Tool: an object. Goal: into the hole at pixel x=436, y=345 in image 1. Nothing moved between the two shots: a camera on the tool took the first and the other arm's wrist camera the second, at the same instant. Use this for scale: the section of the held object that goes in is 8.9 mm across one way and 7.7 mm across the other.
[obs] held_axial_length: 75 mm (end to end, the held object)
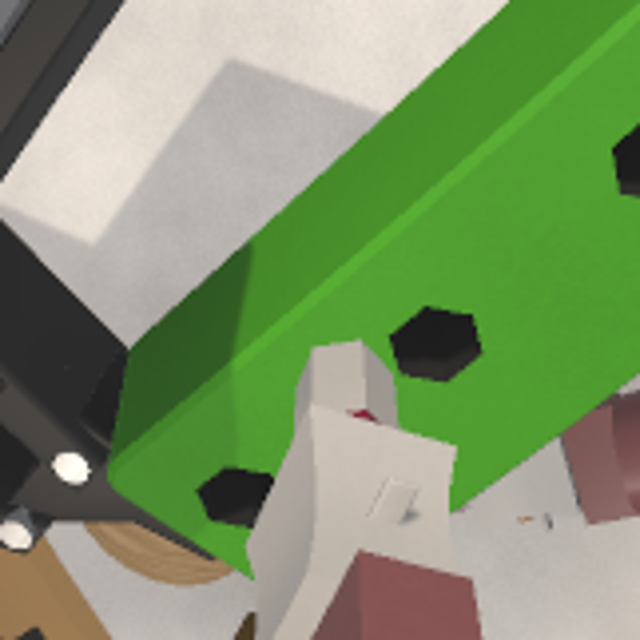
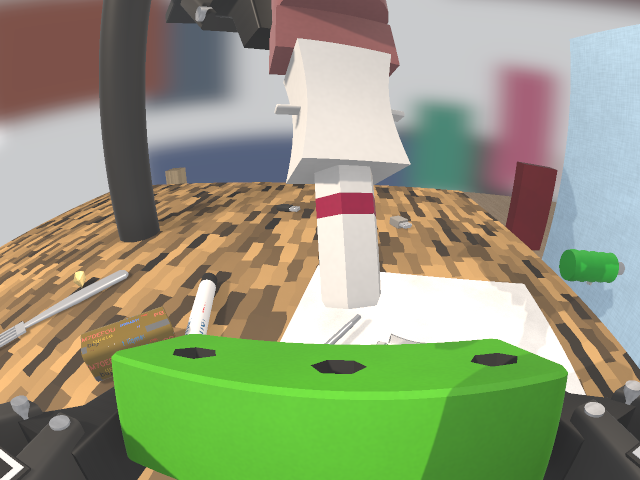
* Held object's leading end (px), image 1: (344, 375)
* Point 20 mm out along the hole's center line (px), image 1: (459, 475)
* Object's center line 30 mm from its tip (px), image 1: (351, 598)
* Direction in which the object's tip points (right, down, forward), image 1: [0.02, -0.33, 0.94]
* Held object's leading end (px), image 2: (352, 304)
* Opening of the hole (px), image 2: (338, 366)
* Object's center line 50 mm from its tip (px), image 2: (328, 17)
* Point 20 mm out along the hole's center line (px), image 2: (339, 257)
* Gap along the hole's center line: 12 mm
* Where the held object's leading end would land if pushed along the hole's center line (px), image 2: (351, 388)
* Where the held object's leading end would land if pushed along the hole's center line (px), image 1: (338, 299)
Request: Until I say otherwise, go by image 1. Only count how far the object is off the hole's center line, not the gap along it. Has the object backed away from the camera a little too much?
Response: No
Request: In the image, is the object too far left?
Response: Yes
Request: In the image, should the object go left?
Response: No
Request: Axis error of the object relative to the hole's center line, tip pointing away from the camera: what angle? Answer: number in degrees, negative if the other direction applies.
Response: 6
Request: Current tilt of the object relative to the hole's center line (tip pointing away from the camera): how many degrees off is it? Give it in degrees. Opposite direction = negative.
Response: 6
